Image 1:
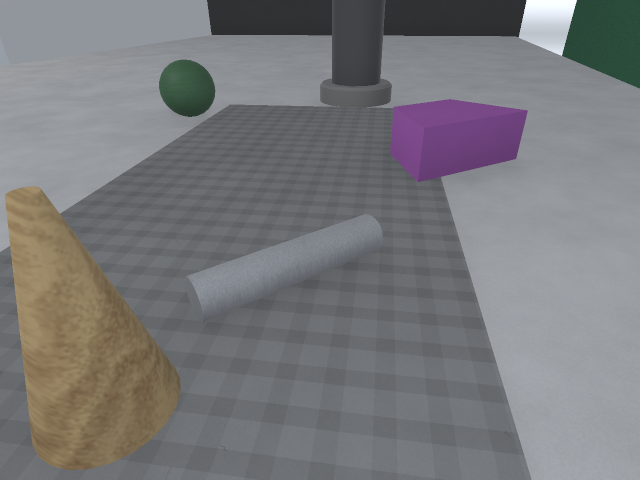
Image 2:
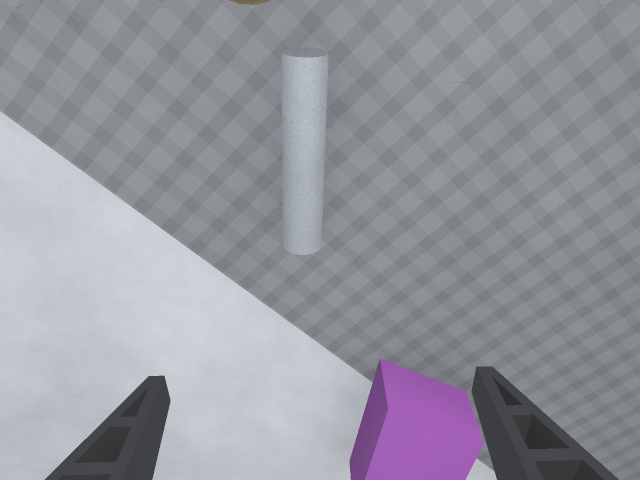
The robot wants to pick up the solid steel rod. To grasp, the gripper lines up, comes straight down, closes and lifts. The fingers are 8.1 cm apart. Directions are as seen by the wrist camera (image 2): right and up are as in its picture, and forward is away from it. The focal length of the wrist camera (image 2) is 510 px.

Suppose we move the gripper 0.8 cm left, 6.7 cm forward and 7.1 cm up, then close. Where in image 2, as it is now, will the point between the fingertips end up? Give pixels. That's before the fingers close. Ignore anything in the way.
(301, 156)

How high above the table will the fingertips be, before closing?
2.6 cm

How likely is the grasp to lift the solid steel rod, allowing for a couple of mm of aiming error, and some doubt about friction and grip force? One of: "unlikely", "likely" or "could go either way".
unlikely

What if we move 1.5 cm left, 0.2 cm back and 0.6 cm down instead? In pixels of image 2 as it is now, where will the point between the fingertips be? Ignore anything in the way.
(262, 409)

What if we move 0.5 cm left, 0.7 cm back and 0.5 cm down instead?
(302, 410)

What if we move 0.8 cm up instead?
(321, 353)

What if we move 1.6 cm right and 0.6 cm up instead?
(381, 362)

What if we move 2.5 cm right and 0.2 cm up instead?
(417, 378)

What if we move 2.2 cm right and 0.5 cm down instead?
(405, 403)
